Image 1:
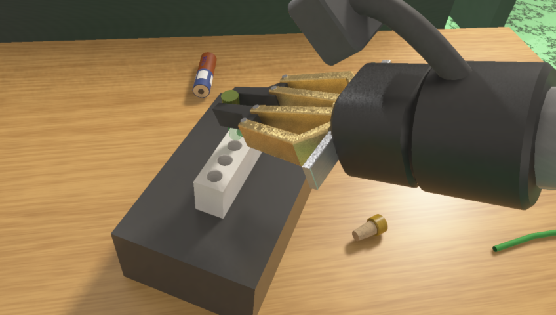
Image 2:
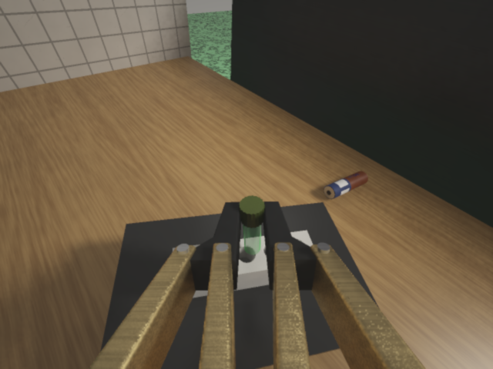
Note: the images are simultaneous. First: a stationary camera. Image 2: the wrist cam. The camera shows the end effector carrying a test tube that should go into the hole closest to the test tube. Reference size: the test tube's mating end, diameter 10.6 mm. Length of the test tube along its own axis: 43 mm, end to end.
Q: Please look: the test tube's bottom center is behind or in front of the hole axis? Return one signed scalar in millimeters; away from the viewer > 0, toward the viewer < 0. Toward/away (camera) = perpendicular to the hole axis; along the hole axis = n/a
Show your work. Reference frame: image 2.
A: Image 2: bottom at x=252, y=248, hole at x=246, y=254
Image 1: bottom at x=236, y=135, hole at x=234, y=145
Let g be the gap along the axis, d the offset away from image 2's camera, and s the offset to the right in image 2
s ≈ 3.4 mm
In image 2 it looks 4.4 mm out along the axis: 0.42 g + 0.91 d - 0.02 s = 4.4
In image 1 it looks 7.7 mm out along the axis: 0.72 g + 0.5 d + 0.49 s = 7.7
Solving: g = 7.3 mm, d = 1.5 mm
=> 1.5
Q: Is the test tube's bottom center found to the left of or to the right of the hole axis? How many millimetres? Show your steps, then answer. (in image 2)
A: Bottom at x=252, y=248, hole at x=246, y=254
Gap along the axis ≈ 7.5 mm
Pushed straight in, it lands at x=251, y=253
Its miss has a component of 4.9 px to the right
Scale that way ≈ 1.46 px/mm
Offset = 4.9 / 1.46 = 3.4 mm
=> right, 3.4 mm
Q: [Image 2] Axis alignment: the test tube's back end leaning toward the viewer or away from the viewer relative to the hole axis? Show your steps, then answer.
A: Bottom at x=252, y=248
30 mm back along its center line: x=252, y=220
If it were straight, that would be at x=257, y=223
The difference has a component of 2.6 px away from the viewer
At about 1.5 px/mm, that's 2.6 / 1.5 = 1.7 mm
Its back end leans asin(1.7 / 30) = 3° that way, so its bottom points toward the viewer
=> away
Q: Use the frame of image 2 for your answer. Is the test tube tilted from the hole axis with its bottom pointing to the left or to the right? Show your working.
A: Bottom at x=252, y=248
30 mm back along its center line: x=252, y=220
If it were straight, that would be at x=257, y=223
The difference has a component of 6.4 px to the left
At about 1.79 px/mm, that's 6.4 / 1.79 = 3.6 mm
Its back end leans asin(3.6 / 30) = 7° that way, so its bottom points to the right
=> right
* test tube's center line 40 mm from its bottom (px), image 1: x=230, y=98
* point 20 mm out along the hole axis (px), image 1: x=234, y=127
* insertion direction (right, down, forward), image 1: [-0.08, 0.70, 0.71]
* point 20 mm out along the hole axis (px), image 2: x=248, y=239
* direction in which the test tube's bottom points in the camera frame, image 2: [0.03, 0.72, 0.69]
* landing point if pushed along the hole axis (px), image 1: x=236, y=142
